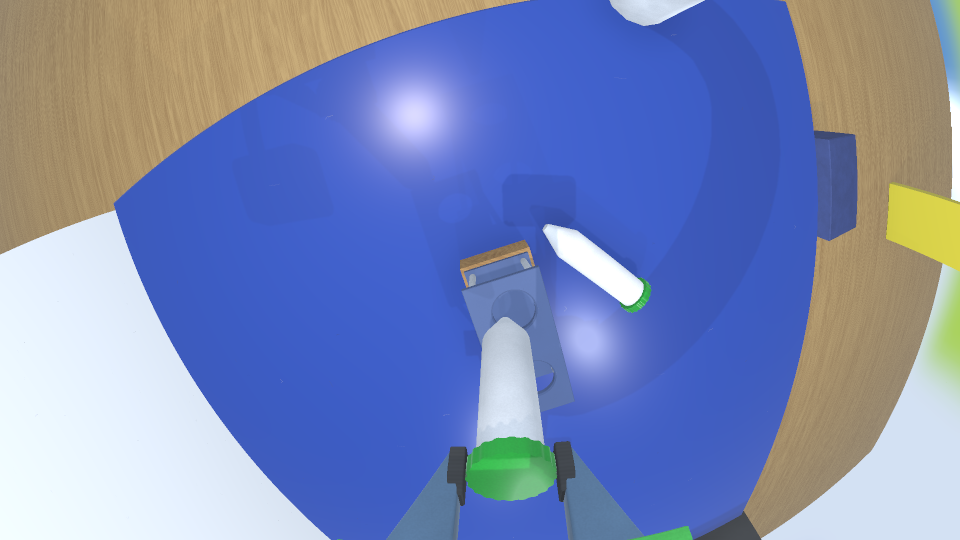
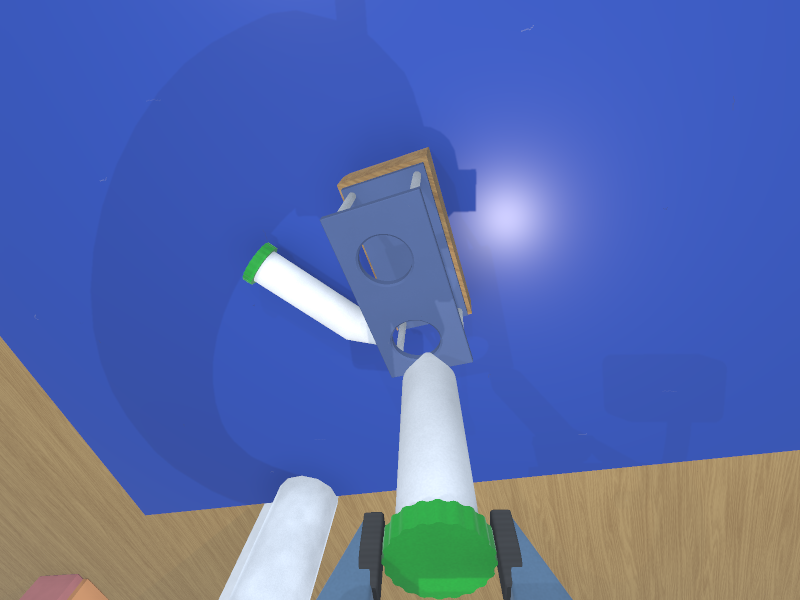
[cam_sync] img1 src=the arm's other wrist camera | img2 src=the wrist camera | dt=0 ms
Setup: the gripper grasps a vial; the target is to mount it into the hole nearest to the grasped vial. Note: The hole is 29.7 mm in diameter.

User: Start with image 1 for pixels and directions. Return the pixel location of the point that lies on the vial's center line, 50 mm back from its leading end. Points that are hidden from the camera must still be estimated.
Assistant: (507, 371)

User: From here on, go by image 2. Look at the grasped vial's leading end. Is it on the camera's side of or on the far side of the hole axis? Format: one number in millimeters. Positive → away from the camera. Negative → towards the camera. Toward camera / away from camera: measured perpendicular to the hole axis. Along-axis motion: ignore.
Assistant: -1.1

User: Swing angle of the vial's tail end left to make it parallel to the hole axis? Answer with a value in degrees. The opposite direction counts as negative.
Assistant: 2

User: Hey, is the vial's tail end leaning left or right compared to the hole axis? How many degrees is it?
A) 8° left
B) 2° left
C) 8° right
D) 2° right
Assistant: D

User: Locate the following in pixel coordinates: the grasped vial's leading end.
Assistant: (427, 357)

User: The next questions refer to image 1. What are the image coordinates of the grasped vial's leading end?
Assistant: (505, 321)

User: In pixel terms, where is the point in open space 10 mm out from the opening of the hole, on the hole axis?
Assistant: (516, 317)

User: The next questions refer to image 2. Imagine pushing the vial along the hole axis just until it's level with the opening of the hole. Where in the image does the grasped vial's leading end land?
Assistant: (428, 340)

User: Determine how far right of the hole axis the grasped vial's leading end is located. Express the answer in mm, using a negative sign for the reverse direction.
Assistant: 7.5

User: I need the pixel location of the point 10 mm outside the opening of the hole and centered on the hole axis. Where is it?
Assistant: (415, 352)

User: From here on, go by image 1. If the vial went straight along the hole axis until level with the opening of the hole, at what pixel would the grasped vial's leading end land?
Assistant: (503, 313)

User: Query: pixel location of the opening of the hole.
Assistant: (514, 311)

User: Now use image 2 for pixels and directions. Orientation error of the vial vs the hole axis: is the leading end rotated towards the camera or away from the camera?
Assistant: away

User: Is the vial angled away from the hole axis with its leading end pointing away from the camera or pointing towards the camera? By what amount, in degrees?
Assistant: away, 10°

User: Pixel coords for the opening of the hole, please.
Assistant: (416, 341)

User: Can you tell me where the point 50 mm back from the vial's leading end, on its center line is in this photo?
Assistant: (431, 415)
